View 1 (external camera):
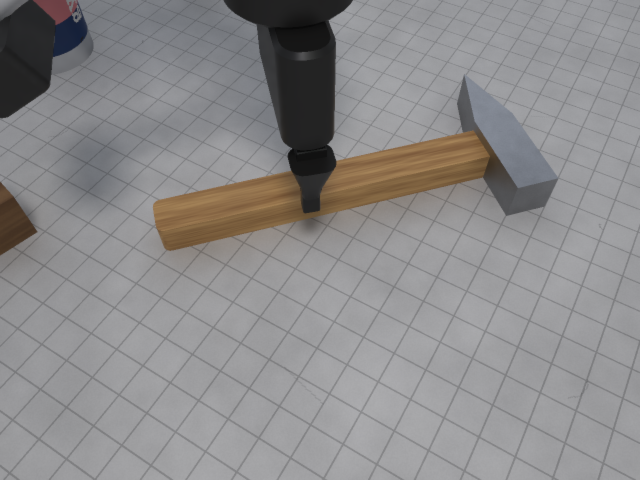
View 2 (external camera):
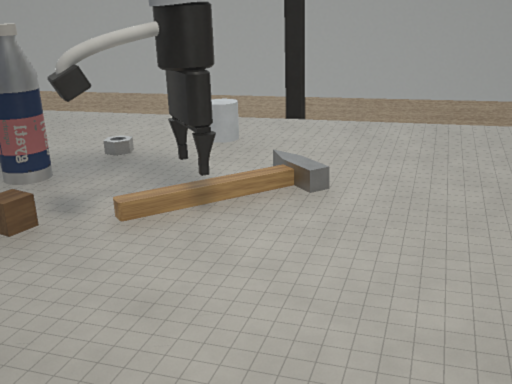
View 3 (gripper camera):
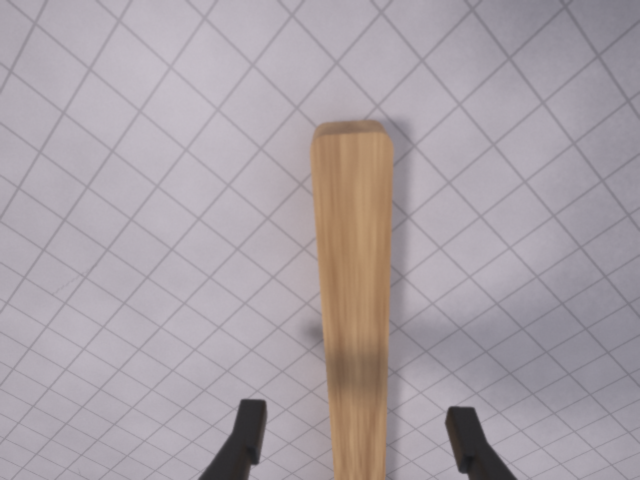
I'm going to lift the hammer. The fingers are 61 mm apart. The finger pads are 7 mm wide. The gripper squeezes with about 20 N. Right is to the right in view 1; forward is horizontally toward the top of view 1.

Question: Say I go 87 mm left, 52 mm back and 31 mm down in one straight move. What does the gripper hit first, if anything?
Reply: The hammer
